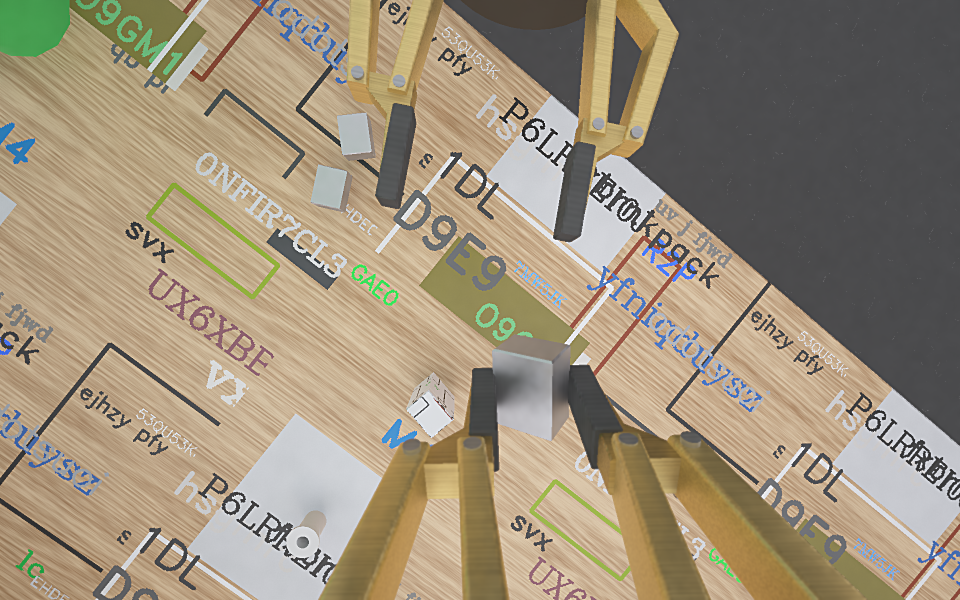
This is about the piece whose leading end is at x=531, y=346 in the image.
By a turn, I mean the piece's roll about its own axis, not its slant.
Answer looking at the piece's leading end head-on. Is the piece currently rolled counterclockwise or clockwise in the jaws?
clockwise

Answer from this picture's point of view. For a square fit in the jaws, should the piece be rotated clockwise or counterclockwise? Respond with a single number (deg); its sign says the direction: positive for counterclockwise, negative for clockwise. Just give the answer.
31.9

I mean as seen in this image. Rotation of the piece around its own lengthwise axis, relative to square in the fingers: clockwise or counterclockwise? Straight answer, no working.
clockwise

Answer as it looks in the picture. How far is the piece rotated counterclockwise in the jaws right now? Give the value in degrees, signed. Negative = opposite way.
-31.9
